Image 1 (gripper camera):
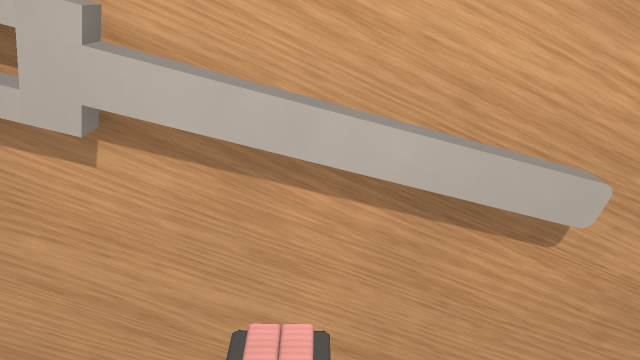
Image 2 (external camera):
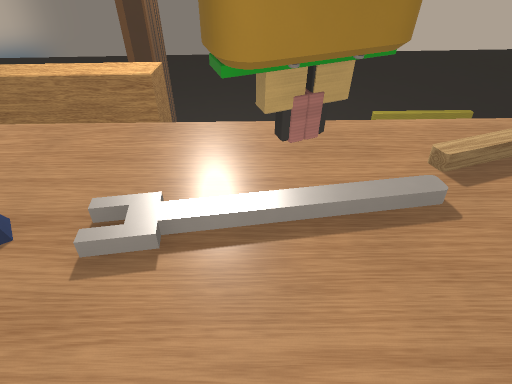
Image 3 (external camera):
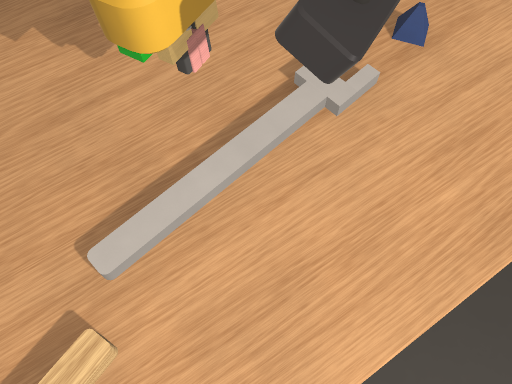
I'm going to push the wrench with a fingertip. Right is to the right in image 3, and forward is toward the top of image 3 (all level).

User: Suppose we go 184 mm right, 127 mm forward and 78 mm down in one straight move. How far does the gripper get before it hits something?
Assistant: About 225 mm
